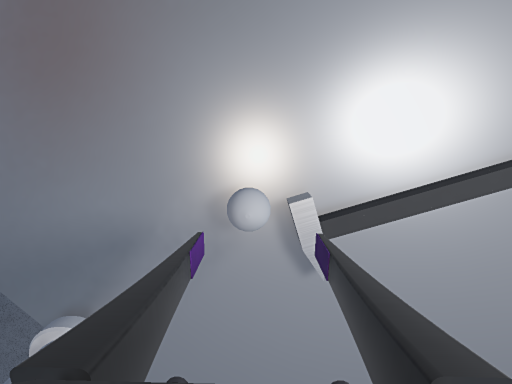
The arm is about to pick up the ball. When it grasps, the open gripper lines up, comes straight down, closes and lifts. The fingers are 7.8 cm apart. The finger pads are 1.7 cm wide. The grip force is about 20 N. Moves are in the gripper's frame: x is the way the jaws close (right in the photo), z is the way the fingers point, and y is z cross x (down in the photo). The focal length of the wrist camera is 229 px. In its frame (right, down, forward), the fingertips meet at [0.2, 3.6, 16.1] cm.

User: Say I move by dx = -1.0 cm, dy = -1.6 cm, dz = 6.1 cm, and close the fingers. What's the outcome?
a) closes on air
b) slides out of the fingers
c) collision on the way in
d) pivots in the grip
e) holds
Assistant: e

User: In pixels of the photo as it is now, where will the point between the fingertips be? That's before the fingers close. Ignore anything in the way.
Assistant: [249, 199]

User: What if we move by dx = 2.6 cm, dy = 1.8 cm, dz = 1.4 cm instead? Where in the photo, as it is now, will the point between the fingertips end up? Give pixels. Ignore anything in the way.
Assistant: [292, 257]

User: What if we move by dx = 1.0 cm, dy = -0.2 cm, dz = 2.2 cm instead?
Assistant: [272, 228]

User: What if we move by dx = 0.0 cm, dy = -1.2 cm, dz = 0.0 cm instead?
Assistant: [259, 226]

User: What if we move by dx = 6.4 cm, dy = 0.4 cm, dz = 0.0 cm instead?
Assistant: [350, 250]
